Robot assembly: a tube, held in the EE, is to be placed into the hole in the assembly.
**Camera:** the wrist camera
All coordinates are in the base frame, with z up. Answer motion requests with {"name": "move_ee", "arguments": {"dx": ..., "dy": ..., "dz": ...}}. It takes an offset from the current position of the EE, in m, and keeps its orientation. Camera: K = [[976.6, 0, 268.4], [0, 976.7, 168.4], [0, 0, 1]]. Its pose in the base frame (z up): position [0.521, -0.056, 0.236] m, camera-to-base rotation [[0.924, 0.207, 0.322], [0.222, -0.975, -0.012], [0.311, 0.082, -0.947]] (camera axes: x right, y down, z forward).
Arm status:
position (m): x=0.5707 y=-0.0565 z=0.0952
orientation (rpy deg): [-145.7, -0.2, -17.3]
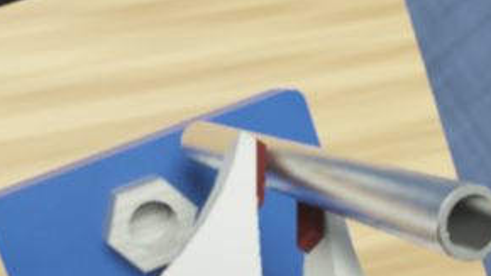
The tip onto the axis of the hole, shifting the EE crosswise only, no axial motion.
{"name": "move_ee", "arguments": {"dx": -0.0034, "dy": -0.0187, "dz": 0.0000}}

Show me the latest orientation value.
[-145.7, -0.2, -17.3]
